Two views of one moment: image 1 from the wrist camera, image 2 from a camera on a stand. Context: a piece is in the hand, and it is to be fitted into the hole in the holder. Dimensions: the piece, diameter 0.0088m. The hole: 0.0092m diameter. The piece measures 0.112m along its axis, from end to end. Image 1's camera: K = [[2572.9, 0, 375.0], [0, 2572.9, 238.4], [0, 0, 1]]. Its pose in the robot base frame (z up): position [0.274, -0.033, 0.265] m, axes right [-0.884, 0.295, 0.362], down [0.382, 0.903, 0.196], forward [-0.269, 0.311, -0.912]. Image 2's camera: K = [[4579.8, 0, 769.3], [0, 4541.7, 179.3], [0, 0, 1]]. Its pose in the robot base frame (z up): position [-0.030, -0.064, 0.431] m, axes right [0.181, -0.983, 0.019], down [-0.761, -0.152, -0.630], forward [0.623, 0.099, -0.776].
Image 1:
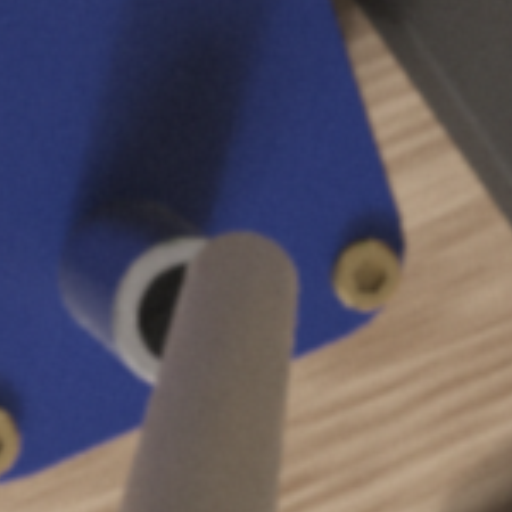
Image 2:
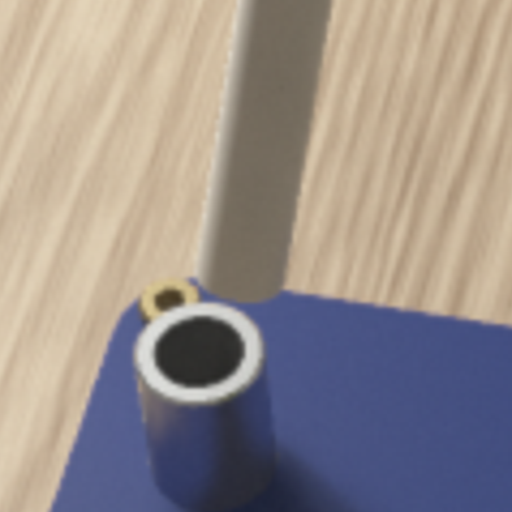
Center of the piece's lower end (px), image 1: [241, 287]
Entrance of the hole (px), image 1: [188, 314]
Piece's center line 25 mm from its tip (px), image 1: [226, 367]
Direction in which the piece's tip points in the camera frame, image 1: [-0.01, -0.20, 0.98]
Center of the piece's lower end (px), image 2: [239, 276]
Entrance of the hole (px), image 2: [199, 351]
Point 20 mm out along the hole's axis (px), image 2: [183, 228]
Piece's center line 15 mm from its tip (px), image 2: [260, 149]
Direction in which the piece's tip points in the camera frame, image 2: [-0.19, 0.83, 0.53]
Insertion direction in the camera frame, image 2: [-0.02, 0.63, 0.78]
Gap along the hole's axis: 0.0157 m
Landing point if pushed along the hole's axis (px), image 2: [250, 372]
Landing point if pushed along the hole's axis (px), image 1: [182, 247]

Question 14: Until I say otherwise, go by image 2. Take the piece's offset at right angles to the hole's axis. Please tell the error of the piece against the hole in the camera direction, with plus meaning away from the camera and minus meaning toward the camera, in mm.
-3.3 mm

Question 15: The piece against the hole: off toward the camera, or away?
toward the camera

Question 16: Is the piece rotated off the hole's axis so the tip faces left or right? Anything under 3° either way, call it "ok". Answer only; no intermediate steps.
Left

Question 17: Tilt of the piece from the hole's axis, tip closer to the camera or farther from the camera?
Closer

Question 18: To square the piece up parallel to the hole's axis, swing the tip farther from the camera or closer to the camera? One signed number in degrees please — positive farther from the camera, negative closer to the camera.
16

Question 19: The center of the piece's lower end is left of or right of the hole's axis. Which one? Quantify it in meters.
0.0048 m right

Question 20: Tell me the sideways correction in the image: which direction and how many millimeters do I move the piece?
Left, 4.8 mm

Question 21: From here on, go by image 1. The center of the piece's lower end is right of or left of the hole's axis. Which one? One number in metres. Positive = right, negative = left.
-0.0004
